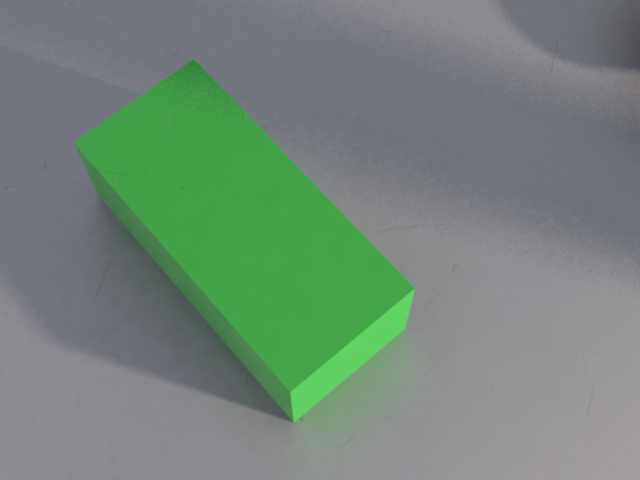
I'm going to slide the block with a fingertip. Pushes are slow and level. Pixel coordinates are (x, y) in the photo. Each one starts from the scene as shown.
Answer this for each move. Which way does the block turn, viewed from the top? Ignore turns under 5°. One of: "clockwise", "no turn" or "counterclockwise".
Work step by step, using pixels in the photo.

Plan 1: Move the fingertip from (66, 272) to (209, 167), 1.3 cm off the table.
Center of mass: (242, 237)
Looking along the push, its line passes 3.1 cm left of the center of mass.
Pushing on the left turns it clockwise.
Answer: clockwise

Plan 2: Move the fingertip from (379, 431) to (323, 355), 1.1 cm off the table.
Center of mass: (242, 237)
The line of the push goes through the center of mass.
That leaves almost no lever to turn it.
Answer: no turn

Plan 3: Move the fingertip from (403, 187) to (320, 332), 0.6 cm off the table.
Center of mass: (242, 237)
Looking along the push, its line passes 3.7 cm left of the center of mass.
Pushing on the left turns it clockwise.
Answer: clockwise

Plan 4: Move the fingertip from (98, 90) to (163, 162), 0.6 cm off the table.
Center of mass: (242, 237)
The line of the push goes through the center of mass.
That leaves almost no lever to turn it.
Answer: no turn

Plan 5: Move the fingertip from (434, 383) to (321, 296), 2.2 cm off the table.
Center of mass: (242, 237)
The line of the push goes through the center of mass.
That leaves almost no lever to turn it.
Answer: no turn

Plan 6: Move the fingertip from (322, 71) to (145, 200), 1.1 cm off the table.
Center of mass: (242, 237)
Looking along the push, its line passes 3.6 cm right of the center of mass.
Pushing on the right turns it counterclockwise.
Answer: counterclockwise
